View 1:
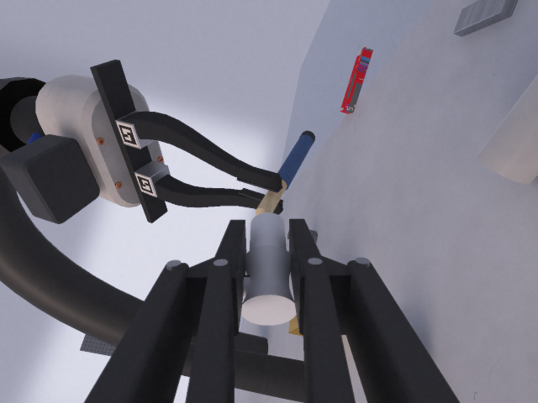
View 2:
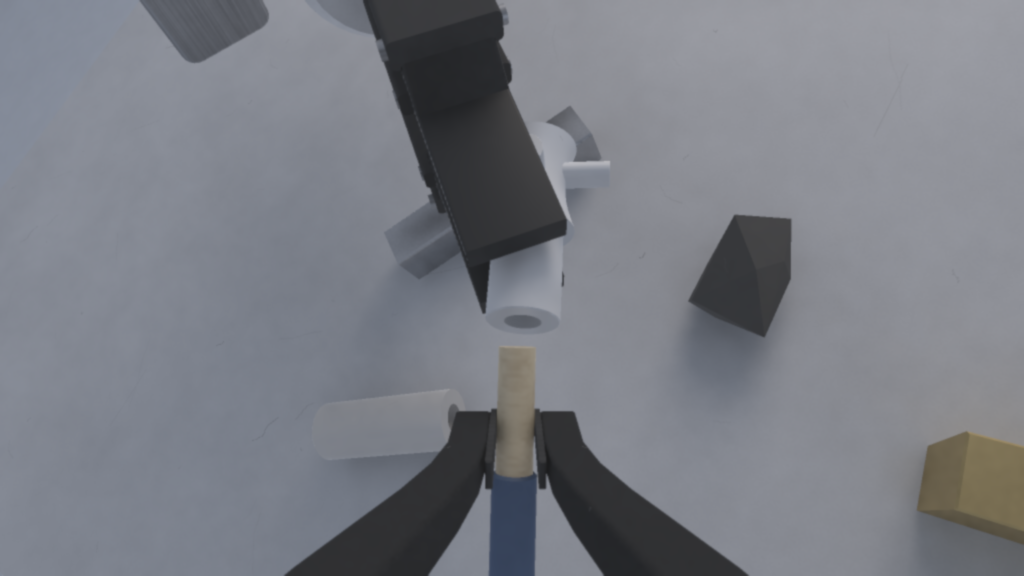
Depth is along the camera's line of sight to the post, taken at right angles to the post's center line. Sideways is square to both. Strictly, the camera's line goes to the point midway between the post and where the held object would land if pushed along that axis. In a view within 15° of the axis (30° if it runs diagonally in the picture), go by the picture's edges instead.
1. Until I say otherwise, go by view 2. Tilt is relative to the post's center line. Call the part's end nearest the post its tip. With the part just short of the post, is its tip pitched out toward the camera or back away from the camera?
Out toward the camera
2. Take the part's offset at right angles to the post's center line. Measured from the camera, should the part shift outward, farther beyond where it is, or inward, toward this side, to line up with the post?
Inward
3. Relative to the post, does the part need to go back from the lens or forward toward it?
Forward toward the lens, 4.7 mm.
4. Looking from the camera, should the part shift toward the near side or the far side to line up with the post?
Near side
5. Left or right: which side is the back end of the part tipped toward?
Right
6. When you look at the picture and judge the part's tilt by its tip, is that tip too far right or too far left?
The tip is too far left.
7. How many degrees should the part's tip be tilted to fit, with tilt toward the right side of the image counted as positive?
2.2°
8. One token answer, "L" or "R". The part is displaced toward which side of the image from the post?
R
